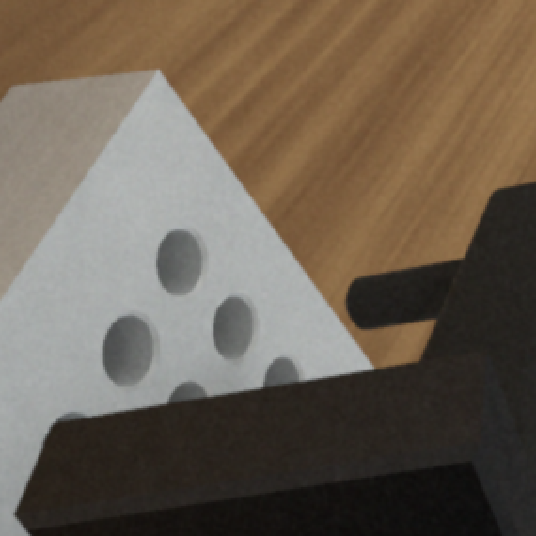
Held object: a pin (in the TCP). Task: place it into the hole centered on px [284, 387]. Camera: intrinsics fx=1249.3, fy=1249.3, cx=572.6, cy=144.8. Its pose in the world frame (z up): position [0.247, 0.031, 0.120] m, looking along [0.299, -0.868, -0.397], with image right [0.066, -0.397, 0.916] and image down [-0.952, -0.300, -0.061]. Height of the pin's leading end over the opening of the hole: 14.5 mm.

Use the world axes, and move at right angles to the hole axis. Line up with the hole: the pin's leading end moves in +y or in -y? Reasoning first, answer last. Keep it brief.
Move down in the image ≈ 10.0 mm, along [-0.99, -0.16, 0.00]
Move away from the camera ≈ 6.0 mm, along [0.16, -0.99, 0.00]
y: 10.0 × -0.16 + 6.0 × -0.99 = -7.5 mm
=> -y
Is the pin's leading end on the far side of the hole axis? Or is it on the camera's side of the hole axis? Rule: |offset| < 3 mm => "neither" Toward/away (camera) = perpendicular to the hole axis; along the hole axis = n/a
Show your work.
Tip at x=357, y=304, hole at x=284, y=387
Gap along the axis ≈ 14.5 mm
Pushed straight in, it lands at x=257, y=305
Its miss has a component of 29.9 px towards the camera
Scale that way ≈ 4.98 px/mm
Offset = 29.9 / 4.98 = 6.0 mm
=> camera's side
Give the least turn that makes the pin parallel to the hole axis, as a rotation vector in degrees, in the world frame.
[6, -6, 0]
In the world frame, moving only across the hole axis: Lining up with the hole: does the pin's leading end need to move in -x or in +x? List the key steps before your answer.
Move down in the image ≈ 10.0 mm, along [-0.99, -0.16, 0.00]
Move away from the camera ≈ 6.0 mm, along [0.16, -0.99, 0.00]
x: 10.0 × -0.99 + 6.0 × 0.16 = -8.9 mm
=> -x
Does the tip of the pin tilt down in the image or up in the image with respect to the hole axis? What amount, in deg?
down, 7°
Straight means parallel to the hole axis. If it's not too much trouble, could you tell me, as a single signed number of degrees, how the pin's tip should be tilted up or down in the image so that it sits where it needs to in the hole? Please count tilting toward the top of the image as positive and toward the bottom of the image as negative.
+7°
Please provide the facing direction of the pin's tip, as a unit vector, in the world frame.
[-0.11, -0.11, -0.99]
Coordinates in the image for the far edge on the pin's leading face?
x=369, y=305
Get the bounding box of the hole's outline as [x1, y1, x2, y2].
[265, 356, 302, 418]
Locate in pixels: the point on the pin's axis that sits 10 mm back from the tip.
x=426, y=292
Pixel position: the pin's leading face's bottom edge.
x=358, y=323
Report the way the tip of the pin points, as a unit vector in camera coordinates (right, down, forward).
[-0.87, 0.19, 0.46]
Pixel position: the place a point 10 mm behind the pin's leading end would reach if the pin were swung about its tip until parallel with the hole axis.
x=431, y=303
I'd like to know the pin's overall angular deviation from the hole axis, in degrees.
9°
